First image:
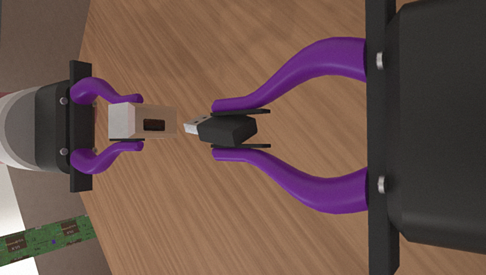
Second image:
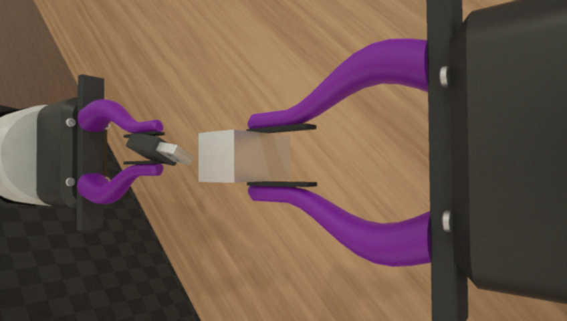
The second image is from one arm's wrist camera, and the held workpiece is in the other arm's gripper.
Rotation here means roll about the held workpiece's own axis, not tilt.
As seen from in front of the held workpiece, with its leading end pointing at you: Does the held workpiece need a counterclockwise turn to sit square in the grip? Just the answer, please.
Yes
